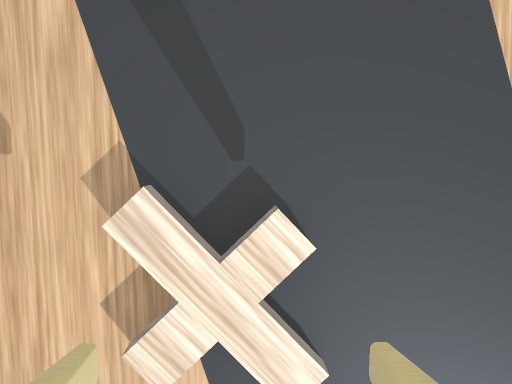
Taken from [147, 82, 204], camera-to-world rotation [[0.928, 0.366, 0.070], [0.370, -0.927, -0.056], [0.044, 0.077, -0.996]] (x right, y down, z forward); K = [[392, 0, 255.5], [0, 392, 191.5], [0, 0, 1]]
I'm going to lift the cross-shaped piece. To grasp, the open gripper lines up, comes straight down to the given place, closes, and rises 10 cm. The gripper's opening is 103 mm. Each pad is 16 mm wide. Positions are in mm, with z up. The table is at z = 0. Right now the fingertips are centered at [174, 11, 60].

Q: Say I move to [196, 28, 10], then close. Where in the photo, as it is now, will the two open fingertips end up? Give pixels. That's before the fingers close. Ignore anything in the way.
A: [187, 295] and [388, 295]

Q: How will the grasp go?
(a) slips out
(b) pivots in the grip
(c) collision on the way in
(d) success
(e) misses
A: c

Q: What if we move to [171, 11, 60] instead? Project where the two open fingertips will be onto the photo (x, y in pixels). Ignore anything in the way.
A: [90, 359] and [362, 357]

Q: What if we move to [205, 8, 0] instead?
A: [192, 329] and [382, 328]

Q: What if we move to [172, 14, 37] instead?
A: [116, 328] and [350, 328]
